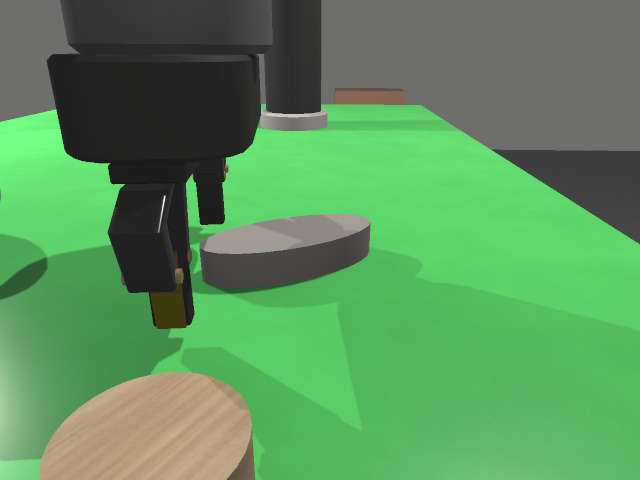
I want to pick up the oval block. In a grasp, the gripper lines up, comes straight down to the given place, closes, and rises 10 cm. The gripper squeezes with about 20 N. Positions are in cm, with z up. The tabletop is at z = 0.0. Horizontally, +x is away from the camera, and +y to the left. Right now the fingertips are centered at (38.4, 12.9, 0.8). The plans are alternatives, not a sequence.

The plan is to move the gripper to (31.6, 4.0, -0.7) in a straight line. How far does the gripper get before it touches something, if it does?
About 3.0 cm

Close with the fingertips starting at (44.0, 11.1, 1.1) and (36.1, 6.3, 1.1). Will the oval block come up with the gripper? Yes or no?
Yes

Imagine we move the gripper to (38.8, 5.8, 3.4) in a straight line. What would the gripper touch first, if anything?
Nothing

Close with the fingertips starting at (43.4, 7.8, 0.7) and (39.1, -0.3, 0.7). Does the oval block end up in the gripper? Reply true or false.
false

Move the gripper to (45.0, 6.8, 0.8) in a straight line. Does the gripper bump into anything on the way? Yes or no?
Yes

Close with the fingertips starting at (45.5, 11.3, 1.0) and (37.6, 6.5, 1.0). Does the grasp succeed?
Yes.

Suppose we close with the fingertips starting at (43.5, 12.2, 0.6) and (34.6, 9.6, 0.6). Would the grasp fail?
No.

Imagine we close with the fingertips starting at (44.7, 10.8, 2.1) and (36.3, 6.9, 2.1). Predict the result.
The fingers miss it, and close on air.

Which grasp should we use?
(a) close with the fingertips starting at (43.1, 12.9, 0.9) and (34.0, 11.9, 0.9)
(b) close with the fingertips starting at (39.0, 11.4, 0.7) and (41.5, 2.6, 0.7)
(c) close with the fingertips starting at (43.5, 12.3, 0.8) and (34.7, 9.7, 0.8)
(c)

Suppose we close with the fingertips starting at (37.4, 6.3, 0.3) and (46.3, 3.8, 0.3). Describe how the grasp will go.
It slips out as the fingers close.

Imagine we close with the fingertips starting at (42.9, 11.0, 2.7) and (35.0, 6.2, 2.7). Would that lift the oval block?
No
